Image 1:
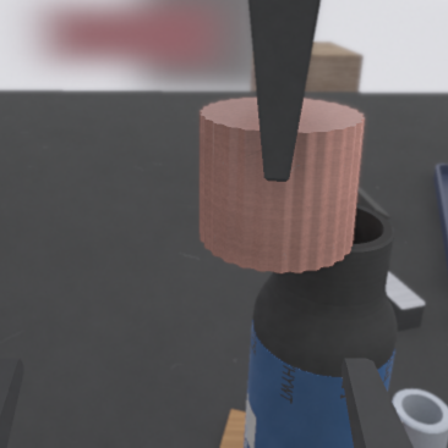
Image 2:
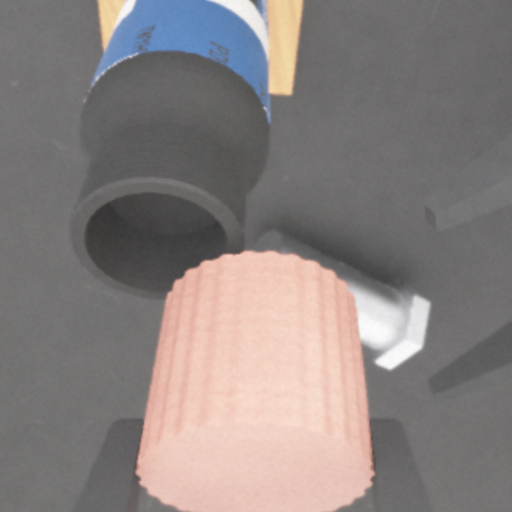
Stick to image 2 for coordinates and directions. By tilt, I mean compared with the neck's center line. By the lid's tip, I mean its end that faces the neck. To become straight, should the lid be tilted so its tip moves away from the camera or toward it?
It should be tilted so its tip moves away from the camera.
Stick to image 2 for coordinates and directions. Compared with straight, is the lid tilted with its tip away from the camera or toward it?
It's tilted with its tip toward the camera.
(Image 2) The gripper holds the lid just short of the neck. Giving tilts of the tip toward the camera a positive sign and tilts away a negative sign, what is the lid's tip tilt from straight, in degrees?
+2°
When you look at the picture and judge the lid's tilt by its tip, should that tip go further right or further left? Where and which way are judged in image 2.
The tip should go further left.
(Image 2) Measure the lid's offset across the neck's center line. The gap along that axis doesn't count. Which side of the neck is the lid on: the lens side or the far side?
the far side
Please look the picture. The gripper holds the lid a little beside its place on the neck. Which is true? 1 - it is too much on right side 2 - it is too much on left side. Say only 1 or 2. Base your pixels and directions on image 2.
1
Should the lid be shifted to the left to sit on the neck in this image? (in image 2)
Yes
